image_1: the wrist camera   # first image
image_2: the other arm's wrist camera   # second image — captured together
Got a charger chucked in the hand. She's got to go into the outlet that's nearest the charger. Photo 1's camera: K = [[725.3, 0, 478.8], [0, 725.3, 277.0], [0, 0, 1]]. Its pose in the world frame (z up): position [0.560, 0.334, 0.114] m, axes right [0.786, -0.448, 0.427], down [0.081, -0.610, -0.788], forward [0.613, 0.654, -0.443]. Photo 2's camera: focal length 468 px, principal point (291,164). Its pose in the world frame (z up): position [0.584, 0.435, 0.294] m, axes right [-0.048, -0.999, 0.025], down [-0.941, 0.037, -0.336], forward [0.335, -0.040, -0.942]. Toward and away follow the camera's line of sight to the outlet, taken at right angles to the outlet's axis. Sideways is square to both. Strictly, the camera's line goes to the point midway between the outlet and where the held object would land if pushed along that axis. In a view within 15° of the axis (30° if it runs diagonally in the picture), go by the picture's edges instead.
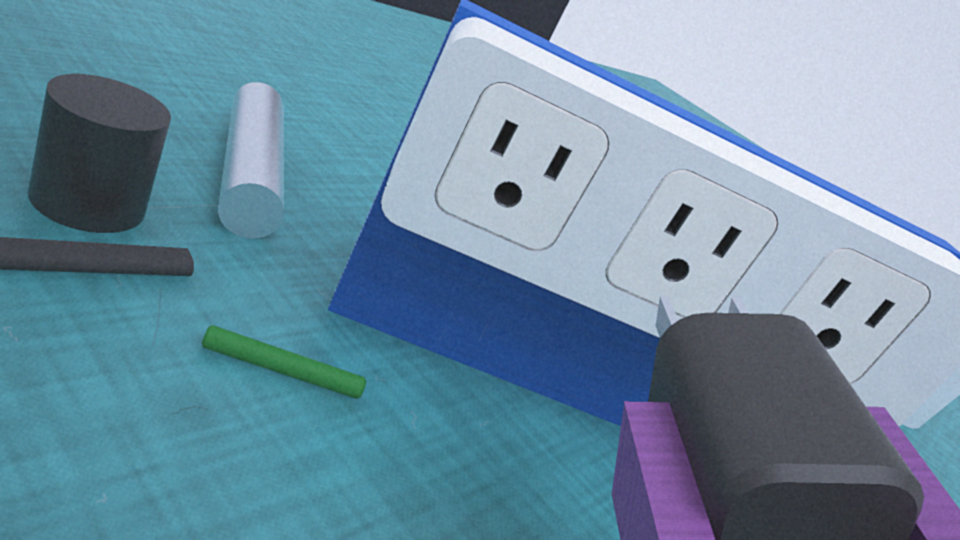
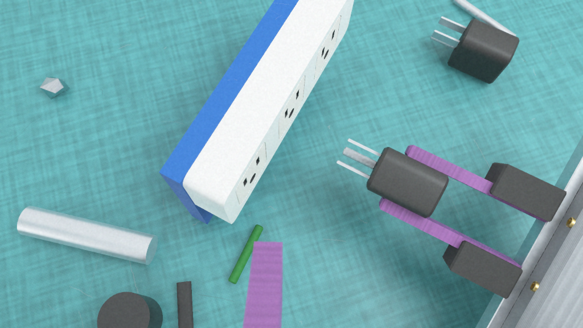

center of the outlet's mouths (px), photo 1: (690,249)
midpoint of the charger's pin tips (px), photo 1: (692,334)
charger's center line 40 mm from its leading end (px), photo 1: (763,497)
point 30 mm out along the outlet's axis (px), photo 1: (727,320)
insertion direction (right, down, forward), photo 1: [0.02, -0.48, 0.88]
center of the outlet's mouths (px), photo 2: (291,108)
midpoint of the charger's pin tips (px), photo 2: (343,150)
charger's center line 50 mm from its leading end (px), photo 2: (430,193)
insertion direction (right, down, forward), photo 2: [-0.88, -0.45, 0.14]
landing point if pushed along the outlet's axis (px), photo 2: (285,121)
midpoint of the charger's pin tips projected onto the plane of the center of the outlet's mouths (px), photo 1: (655,249)
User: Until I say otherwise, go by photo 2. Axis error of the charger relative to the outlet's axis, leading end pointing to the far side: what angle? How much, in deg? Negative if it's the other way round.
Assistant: 0
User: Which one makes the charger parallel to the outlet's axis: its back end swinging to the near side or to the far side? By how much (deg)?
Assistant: 0°
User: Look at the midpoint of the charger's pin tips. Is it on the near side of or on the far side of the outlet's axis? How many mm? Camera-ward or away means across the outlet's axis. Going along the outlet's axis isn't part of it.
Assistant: far side, 0.2 mm
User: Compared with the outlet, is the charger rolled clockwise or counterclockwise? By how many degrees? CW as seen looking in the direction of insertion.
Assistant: counterclockwise, 24°
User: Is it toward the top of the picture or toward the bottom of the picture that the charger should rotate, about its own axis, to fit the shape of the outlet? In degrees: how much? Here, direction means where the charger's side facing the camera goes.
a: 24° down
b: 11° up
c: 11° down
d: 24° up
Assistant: d
